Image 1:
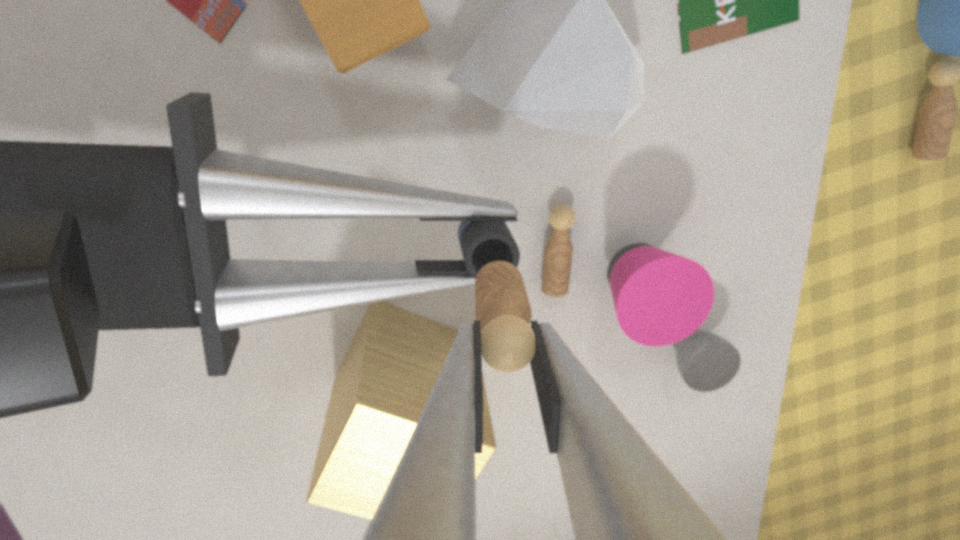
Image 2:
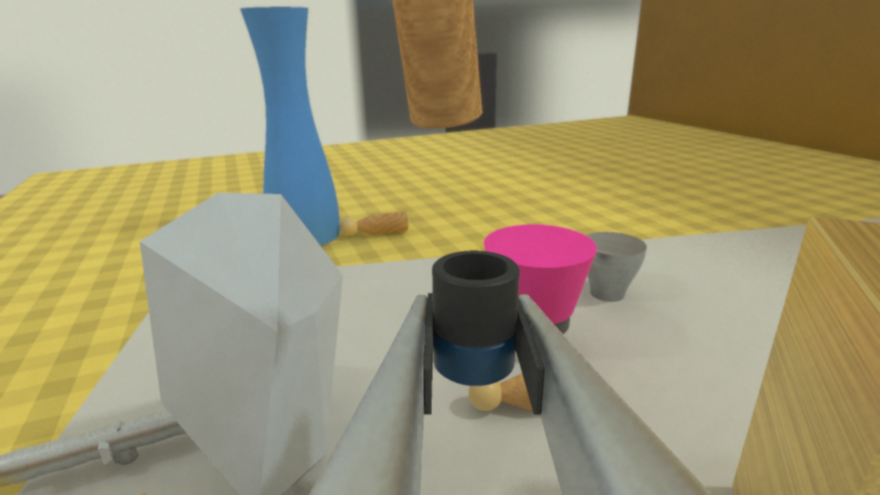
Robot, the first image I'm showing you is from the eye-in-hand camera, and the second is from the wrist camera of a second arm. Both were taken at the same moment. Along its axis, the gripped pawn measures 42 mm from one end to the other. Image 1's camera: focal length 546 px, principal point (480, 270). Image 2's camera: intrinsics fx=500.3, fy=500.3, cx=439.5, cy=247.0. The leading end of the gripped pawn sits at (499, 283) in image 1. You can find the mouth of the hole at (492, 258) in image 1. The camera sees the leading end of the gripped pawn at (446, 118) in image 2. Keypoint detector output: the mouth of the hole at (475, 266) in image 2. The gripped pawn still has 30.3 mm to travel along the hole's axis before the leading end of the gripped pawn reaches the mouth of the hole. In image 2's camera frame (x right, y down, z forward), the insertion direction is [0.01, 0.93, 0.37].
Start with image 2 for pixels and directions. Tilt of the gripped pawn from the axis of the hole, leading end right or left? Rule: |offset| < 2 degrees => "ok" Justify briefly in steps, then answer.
Leading end at (446, 118)
10 mm back along its center line: (439, 59)
If it were straight, that would be at (446, 58)
The difference has a component of 6.3 px left
At about 5.88 px/mm, that's 6.3 / 5.88 = 1.1 mm
Its back end leans asin(1.1 / 10) = 6° that way, so its leading end points right
Answer: right

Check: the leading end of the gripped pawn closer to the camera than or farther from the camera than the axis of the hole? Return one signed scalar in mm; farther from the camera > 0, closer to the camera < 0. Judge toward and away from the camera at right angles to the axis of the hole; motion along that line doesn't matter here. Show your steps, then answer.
Image 2: leading end at (446, 118), hole at (475, 266)
Image 1: leading end at (499, 283), hole at (492, 258)
Let g be the gap along the axis, d the offset away from image 2's camera, and s the offset to the right in image 2
s ≈ -5.7 mm
In image 2 it looks 26.2 mm out along the axis: 0.91 g + 0.4 d + 0.01 s = 26.2
In image 1 it looks -0.7 mm across the axis (right is positive): 0.89 d - 0.45 s = -0.7
Solving: g = 30.5 mm, d = -3.7 mm
Answer: -3.7

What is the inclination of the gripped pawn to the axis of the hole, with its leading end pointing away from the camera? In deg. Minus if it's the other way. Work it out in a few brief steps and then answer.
If it were straight, the gripped pawn would be seen about 83° from end-on
It's seen about 75° from end-on
Its back end leans 83 - 75 = 8° closer to the camera, so its leading end points farther from the camera
Answer: 8

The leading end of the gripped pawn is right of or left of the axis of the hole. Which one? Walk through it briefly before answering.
Leading end at (446, 118), hole at (475, 266)
Gap along the axis ≈ 30.3 mm
Pushed straight in, it lands at (447, 273)
Its miss has a component of 28.1 px left
Scale that way ≈ 4.91 px/mm
Offset = 28.1 / 4.91 = 5.7 mm
Answer: left
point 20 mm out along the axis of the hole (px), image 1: (502, 286)
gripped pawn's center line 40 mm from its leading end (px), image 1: (508, 350)
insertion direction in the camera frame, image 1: [-0.13, -0.42, 0.90]
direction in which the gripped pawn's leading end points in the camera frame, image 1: [-0.01, -0.31, 0.95]
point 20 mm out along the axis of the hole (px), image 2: (477, 171)
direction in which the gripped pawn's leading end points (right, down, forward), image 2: [0.12, 0.87, 0.48]
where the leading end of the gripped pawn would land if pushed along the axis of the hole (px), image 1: (483, 241)

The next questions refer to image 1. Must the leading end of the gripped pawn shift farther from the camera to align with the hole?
yes

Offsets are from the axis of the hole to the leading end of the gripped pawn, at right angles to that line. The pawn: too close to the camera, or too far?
Too close
